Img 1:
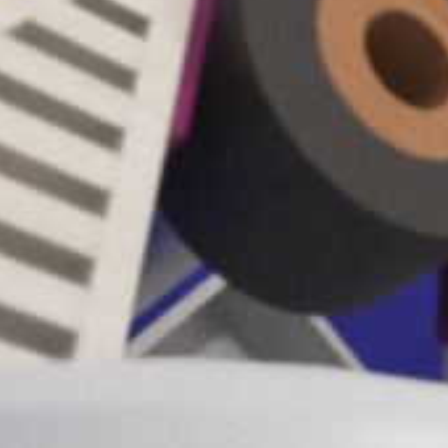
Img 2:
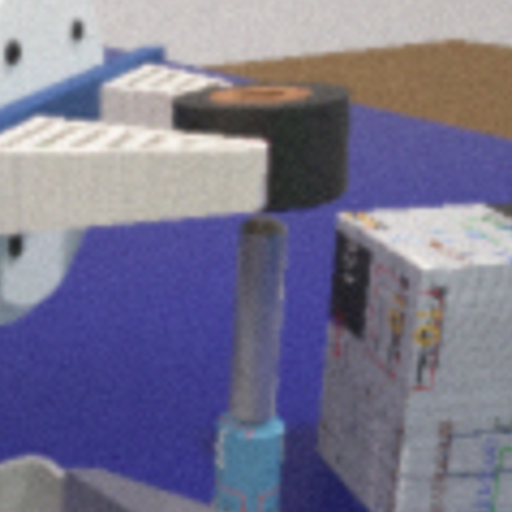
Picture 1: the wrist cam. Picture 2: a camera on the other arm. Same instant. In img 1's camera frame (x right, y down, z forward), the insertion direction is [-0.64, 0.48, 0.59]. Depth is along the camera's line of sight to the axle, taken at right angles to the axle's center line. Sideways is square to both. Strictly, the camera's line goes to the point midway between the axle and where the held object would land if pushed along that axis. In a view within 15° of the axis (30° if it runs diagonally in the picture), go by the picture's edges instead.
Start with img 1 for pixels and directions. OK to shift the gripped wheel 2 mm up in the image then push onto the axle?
Not yet. Tilt the gripped wheel's back end 3° away from the camera, pivoting on its leading end. Then make that move, and guide it straight on.
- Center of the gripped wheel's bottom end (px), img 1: (288, 154)
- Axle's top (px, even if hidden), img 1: (246, 167)
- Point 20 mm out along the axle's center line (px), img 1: (369, 63)
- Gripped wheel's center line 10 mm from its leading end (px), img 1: (348, 107)
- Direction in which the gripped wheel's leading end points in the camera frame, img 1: [-0.63, 0.44, 0.63]
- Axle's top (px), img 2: (263, 219)
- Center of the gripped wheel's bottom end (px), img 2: (258, 192)
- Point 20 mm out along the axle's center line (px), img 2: (270, 119)
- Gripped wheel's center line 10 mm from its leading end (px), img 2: (258, 142)
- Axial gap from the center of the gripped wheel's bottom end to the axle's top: 6 mm
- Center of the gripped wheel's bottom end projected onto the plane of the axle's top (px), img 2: (256, 220)
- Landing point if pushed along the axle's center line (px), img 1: (256, 181)
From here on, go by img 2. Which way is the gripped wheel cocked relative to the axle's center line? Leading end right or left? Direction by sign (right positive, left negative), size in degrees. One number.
3
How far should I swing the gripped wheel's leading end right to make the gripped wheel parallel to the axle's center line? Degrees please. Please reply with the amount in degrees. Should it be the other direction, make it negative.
-3
